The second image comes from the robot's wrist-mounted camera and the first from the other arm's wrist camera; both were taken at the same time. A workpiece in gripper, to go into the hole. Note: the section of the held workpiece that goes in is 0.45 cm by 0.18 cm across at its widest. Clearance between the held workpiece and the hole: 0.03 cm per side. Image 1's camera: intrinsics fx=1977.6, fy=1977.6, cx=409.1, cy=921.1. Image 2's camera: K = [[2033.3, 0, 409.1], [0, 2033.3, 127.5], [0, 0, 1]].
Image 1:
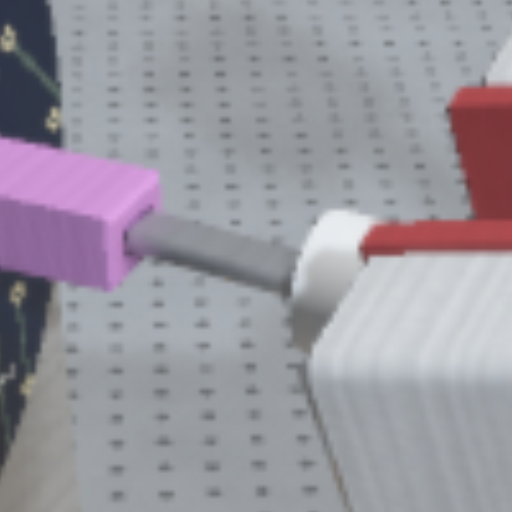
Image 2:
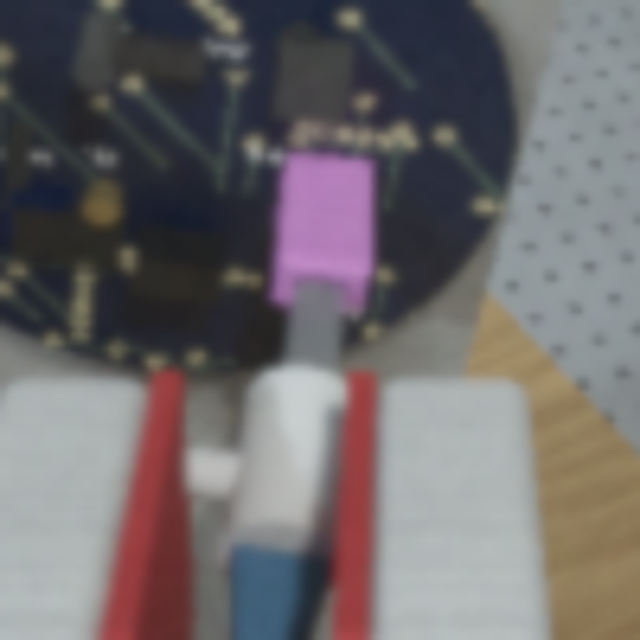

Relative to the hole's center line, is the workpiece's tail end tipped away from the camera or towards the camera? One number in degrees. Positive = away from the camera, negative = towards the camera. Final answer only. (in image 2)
1

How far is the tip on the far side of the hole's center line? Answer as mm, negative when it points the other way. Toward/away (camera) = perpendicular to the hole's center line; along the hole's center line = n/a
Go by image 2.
-0.1

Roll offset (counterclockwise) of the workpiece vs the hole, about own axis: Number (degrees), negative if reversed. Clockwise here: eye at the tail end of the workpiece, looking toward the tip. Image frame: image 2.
0

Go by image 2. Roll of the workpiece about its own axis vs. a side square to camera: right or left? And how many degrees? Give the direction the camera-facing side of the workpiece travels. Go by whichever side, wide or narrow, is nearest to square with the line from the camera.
Hard to tell from this view: probably between 31° left and 10° right. I'd look again from closer, or from another side.

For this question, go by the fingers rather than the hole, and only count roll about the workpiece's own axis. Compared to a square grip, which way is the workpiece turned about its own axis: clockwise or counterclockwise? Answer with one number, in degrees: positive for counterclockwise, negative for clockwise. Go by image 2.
-9

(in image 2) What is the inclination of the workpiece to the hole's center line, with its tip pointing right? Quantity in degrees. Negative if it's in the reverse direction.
4

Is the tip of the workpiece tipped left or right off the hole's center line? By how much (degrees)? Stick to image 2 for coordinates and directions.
right, 4°
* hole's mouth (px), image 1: (138, 232)
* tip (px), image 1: (142, 231)
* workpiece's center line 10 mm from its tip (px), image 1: (268, 266)
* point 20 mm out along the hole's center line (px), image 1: (403, 290)
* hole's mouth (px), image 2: (321, 288)
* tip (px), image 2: (321, 289)
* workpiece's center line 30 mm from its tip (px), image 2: (282, 557)
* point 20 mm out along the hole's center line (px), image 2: (312, 457)
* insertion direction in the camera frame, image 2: [0.00, -0.63, 0.77]
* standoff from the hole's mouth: 0.3 mm
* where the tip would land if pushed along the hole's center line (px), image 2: (321, 287)
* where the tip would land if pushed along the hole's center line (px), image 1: (138, 230)

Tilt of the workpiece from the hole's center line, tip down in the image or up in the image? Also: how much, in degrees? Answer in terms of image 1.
up, 3°

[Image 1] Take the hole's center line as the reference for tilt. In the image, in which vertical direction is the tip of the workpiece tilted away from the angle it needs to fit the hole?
Up
